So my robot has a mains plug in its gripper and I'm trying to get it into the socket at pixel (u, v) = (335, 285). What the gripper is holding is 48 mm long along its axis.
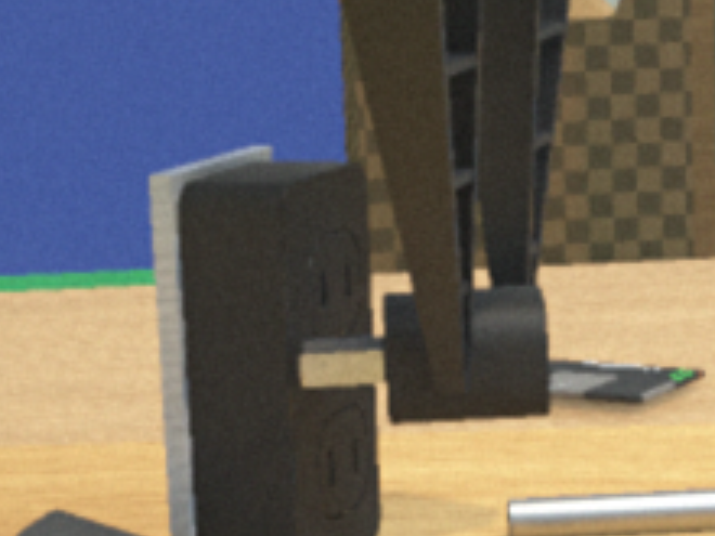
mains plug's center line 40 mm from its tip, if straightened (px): (495, 369)

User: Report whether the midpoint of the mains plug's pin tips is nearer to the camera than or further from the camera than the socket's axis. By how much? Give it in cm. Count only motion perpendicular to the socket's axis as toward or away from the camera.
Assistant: nearer, 2.48 cm

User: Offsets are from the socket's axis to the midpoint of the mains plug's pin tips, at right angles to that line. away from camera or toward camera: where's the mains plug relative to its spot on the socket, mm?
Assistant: toward camera, 24.8 mm
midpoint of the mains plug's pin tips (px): (301, 362)

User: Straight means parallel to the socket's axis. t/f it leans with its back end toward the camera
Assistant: false

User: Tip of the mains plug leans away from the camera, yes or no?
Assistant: No
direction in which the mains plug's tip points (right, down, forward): [-1.00, 0.05, -0.03]
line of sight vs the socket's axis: 67°
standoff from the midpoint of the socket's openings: 0.35 cm
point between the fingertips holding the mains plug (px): (484, 369)

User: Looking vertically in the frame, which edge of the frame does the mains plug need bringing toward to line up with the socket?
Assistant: The top edge

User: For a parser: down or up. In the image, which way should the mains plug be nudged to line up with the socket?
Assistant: up

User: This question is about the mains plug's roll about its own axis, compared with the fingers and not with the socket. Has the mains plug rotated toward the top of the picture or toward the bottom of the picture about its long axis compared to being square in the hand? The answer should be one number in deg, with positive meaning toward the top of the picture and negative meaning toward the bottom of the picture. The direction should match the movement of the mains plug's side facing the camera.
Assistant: 0
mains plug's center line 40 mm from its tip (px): (506, 352)

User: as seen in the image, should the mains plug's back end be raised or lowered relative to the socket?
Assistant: it should be lowered.

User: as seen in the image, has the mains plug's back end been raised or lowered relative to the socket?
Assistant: it's been raised.
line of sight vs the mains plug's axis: 88°
